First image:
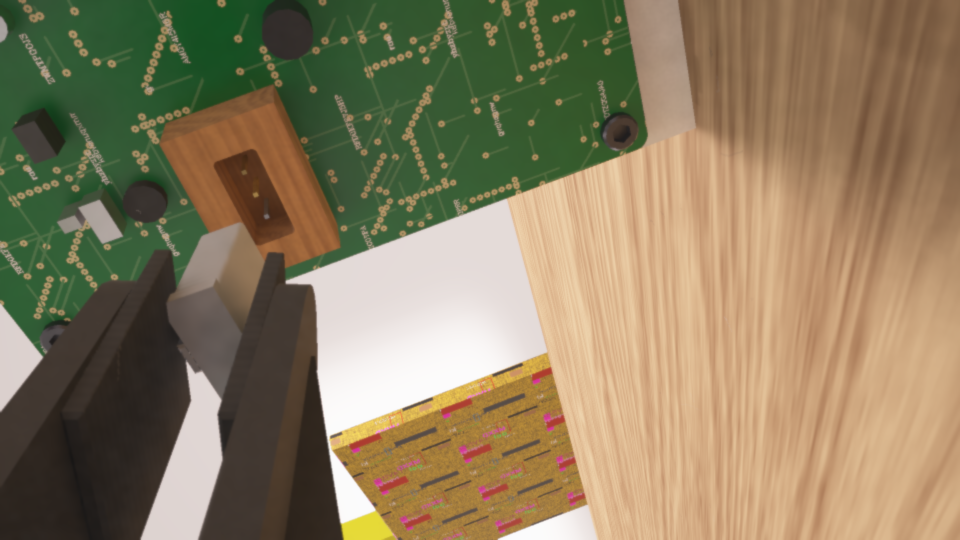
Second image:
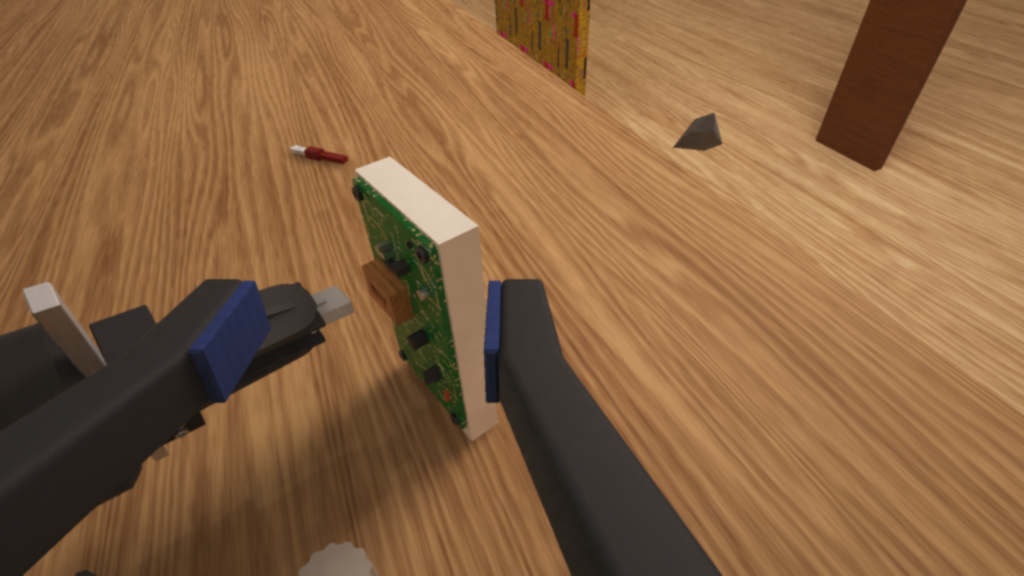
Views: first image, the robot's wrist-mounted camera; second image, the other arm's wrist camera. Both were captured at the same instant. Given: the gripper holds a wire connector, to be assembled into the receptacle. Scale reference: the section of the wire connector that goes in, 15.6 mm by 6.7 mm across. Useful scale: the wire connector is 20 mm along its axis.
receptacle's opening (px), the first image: (255, 198)
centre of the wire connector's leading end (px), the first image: (246, 272)
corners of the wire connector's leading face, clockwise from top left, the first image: (199, 235), (242, 220), (291, 306), (250, 320)
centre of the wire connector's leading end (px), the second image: (344, 298)
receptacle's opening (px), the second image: (379, 295)
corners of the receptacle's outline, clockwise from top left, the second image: (369, 281), (385, 299), (388, 310), (372, 292)
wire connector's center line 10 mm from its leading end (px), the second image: (323, 307)
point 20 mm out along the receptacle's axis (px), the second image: (337, 316)
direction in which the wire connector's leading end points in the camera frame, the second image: [0.75, -0.38, 0.55]
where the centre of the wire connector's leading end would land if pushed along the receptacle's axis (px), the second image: (372, 285)
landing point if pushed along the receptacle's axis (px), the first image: (248, 229)
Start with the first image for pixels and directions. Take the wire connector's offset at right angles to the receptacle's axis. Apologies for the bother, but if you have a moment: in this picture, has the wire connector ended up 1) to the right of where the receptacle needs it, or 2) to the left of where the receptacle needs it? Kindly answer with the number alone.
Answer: 2
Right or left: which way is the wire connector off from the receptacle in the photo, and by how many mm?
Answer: Left, 0.8 mm
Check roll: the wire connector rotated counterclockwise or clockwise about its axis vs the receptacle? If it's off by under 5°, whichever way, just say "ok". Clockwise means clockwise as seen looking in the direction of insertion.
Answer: ok
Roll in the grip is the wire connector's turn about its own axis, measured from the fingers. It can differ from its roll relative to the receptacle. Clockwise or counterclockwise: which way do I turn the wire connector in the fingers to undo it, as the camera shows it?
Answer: clockwise
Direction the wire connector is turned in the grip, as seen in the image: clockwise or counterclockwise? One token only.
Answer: counterclockwise
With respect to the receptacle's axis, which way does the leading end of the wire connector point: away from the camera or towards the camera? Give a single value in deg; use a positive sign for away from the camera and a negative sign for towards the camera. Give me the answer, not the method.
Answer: 0
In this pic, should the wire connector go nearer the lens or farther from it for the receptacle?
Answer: Nearer
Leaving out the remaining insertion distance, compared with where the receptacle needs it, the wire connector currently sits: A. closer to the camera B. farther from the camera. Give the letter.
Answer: B
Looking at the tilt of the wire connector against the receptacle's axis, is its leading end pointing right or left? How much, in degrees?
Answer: right, 8°
